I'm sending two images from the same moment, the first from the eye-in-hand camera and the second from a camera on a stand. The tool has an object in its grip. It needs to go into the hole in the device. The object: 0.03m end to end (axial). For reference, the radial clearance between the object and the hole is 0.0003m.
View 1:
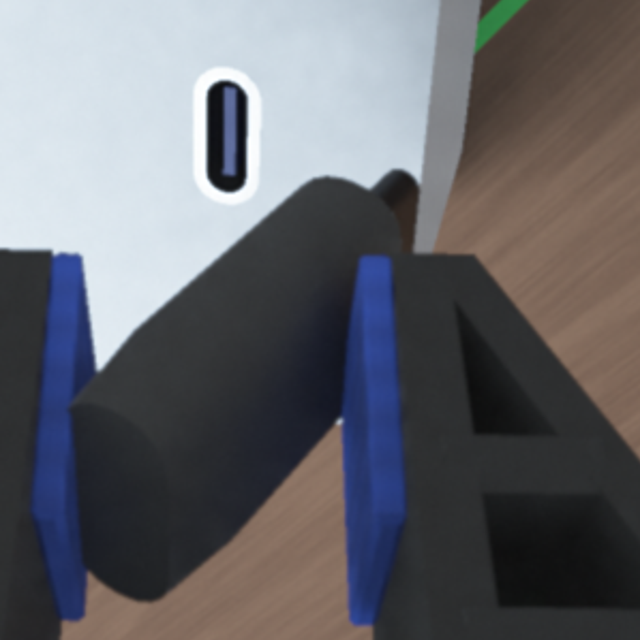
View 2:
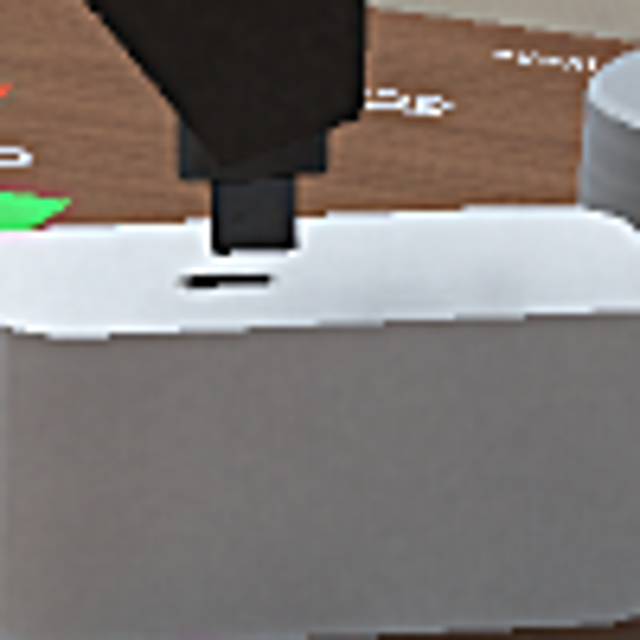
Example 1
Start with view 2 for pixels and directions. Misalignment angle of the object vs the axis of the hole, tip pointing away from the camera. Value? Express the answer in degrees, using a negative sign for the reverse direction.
-17
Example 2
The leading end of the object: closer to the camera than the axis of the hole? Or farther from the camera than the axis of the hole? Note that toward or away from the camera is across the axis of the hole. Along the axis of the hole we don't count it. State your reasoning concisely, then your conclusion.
View 2: tip at (255, 252), hole at (225, 281)
View 1: tip at (399, 225), hole at (226, 137)
Let g be the gap along the axis, d the offset away from view 2's camera, and s the offset to the right in view 2
s ≈ 2.6 mm
In view 2 it looks 2.7 mm out along the axis: 0.94 g + 0.33 d = 2.7
In view 1 it looks 12.0 mm across the axis (right is positive): -0.98 d - 0.21 s = 12.0
Solving: g = 7.4 mm, d = -12.8 mm
=> closer
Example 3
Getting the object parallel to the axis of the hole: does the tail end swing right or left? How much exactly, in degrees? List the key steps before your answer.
Tip at (255, 252)
10 mm back along its center line: (252, 145)
If it were straight, that would be at (260, 150)
The difference has a component of 7.9 px left
At about 10.88 px/mm, that's 7.9 / 10.88 = 0.7 mm
Its tail end leans asin(0.7 / 10) = 4° that way, so its tip points right
=> right, 4°
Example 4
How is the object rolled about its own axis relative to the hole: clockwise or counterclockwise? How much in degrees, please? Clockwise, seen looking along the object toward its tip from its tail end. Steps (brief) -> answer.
Across its tip, its midline runs from (211, 254) to (298, 250)
Matched to the hole, that would run from (211, 254) to (298, 250)
So it's rolled about 0°
=> 0°
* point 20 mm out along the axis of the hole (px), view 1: (135, 299)
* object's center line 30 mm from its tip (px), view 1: (116, 506)
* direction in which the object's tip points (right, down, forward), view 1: [0.55, -0.51, 0.66]
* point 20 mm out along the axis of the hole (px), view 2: (235, 82)
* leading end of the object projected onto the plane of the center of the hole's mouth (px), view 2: (251, 327)
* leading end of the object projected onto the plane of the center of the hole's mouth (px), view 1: (418, 167)
